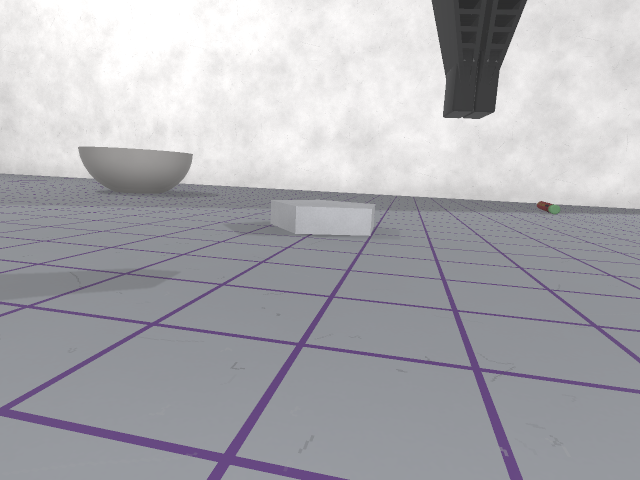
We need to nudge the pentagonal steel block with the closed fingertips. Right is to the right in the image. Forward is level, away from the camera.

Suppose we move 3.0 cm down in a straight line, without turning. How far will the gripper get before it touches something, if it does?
All the way
